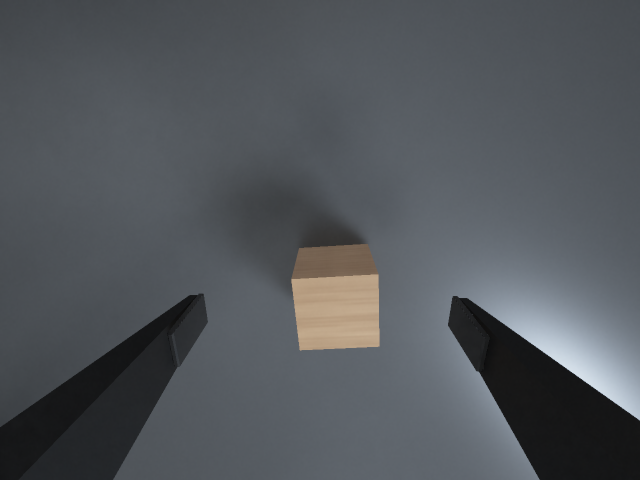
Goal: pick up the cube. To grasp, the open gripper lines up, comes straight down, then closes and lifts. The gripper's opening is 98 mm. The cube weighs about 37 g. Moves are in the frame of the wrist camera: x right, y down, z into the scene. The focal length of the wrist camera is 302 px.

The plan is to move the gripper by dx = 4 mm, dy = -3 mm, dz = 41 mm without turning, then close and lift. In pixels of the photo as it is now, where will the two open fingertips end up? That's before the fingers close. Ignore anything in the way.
(242, 284) and (423, 286)

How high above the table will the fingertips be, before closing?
17 mm

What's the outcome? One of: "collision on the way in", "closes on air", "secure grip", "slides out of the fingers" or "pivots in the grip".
secure grip
